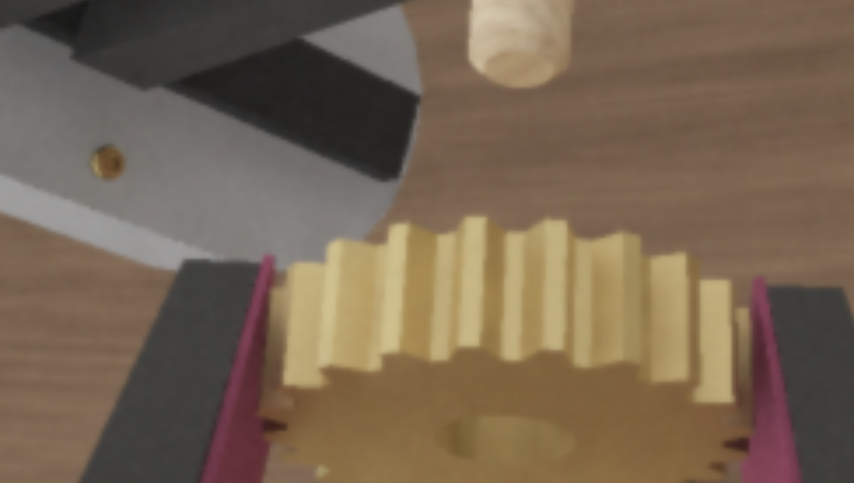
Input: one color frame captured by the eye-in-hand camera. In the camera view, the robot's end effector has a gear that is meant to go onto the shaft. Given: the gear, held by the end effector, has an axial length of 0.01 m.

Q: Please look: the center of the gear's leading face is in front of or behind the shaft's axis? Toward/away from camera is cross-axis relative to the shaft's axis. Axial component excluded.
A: behind
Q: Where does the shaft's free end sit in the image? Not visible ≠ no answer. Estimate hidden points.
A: (518, 69)
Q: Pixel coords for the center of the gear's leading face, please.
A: (509, 324)
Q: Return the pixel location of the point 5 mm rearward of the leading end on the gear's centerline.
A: (507, 382)
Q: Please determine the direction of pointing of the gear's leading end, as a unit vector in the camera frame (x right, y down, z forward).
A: [0.03, -0.89, 0.46]
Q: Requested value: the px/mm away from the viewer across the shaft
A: 6.3
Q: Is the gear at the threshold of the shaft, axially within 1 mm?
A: no
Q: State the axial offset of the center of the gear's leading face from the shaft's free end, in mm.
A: 20.7
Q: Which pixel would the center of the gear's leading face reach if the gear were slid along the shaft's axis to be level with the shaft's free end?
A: (519, 103)
